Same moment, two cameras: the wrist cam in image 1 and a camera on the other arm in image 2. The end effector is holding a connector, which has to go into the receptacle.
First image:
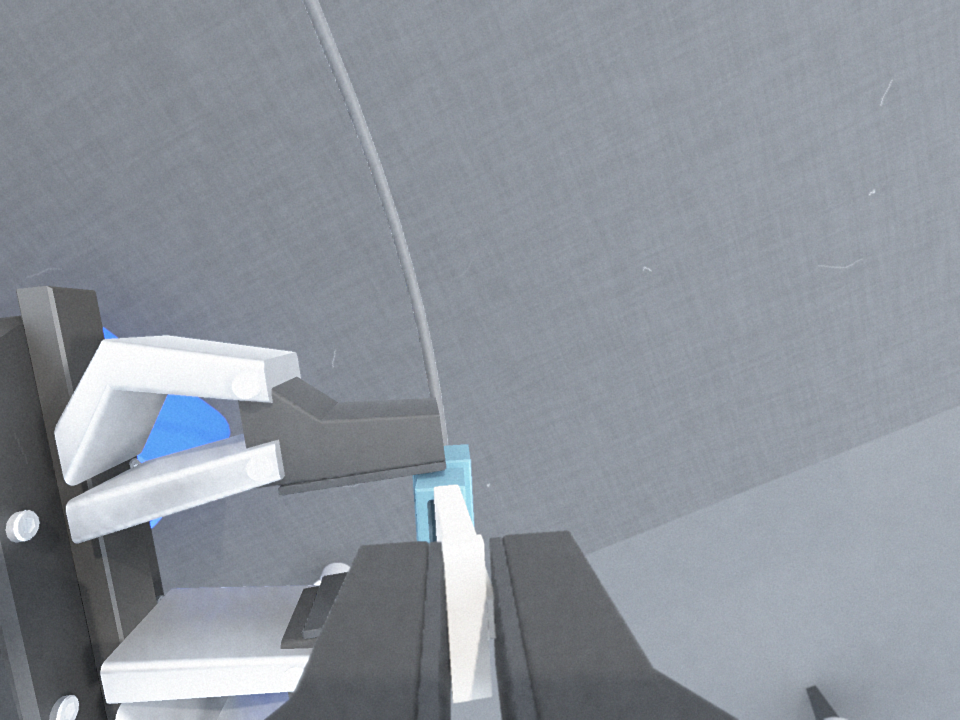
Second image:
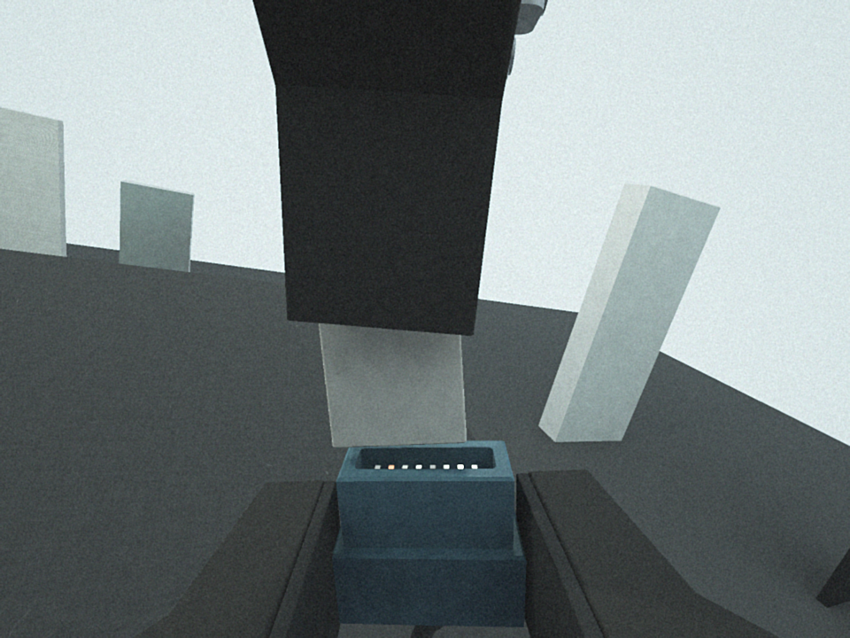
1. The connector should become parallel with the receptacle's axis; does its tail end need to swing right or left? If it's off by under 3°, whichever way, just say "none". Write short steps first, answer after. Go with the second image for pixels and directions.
Leading end at [400, 439]
10 mm back along its center line: [394, 373]
If it were straight, that would be at [396, 375]
The difference has a component of 1.6 px left
At about 7.15 px/mm, that's 1.6 / 7.15 = 0.2 mm
Its tail end leans asin(0.2 / 10) = 1° that way, so its leading end points right
=> none
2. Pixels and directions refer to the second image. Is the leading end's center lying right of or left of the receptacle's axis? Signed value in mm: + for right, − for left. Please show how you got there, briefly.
Leading end at [400, 439], receptacle at [425, 457]
Gap along the axis ≈ 2.3 mm
Pushed straight in, it lands at [401, 453]
Its miss has a component of 23.6 px left
Scale that way ≈ 6.9 px/mm
Offset = 23.6 / 6.9 = 3.4 mm
=> -3.4
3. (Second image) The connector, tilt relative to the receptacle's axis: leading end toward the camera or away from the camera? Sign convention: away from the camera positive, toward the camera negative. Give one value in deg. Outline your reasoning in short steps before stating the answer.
If it were straight, the connector would be seen about 58° from end-on
It's seen about 64° from end-on
Its tail end leans 64 - 58 = 6° away from the camera, so its leading end points toward the camera
=> -6
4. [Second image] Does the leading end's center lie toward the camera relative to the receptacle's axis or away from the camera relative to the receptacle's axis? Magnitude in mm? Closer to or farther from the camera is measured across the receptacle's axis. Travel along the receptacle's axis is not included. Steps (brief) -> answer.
The second image: leading end at [400, 439], receptacle at [425, 457]
The first image: leading end at [449, 536], receptacle at [443, 550]
Let g be the gap along the axis, d the offset away from the second image's camera, and s the offset to the right in the second image
s ≈ -3.4 mm
In the second image it looks 2.7 mm out along the axis: 0.83 g + 0.56 d + 0.02 s = 2.7
In the first image it looks 0.9 mm across the axis (right is positive): 0.98 d + 0.19 s = 0.9
Solving: g = 2.3 mm, d = 1.6 mm
=> away, 1.6 mm
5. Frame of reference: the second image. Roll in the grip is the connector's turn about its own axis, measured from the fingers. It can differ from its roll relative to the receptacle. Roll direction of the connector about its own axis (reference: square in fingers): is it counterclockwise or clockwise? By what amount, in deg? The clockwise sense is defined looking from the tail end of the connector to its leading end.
0°
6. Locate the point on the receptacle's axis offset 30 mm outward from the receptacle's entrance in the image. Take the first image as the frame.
[439, 668]
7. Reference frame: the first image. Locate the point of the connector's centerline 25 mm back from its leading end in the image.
[467, 618]
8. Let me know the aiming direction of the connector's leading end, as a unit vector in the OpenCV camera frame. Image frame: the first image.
[-0.14, -0.05, 0.99]
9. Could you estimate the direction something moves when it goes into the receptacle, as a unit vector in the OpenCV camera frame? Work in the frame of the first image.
[-0.04, -0.09, 1.00]
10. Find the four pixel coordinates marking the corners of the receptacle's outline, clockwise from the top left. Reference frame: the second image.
[360, 448], [492, 447], [496, 468], [353, 469]
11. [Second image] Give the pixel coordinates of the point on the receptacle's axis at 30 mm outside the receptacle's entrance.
[415, 246]
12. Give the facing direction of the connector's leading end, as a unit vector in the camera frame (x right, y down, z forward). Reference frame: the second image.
[0.07, 0.98, 0.17]
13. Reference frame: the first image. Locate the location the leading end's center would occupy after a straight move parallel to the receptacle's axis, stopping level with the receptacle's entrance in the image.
[449, 531]
